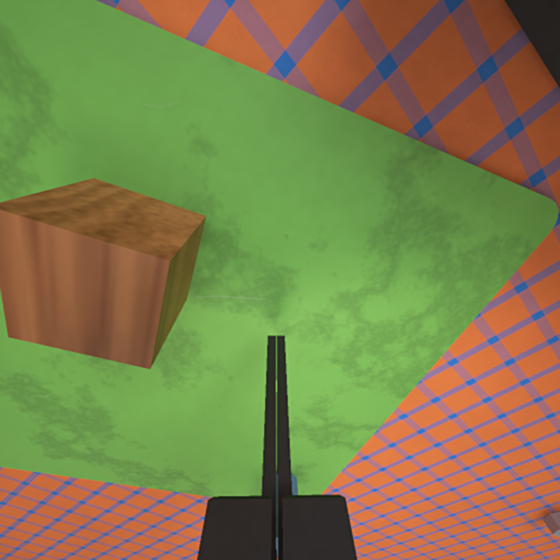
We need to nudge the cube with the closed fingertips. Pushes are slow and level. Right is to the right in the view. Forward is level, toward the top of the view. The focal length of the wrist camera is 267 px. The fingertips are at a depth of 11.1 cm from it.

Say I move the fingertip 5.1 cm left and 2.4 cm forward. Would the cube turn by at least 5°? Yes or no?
Yes

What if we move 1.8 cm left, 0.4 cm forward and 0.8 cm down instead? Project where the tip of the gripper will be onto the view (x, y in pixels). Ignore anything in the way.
(234, 322)

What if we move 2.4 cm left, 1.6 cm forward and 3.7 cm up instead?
(186, 394)
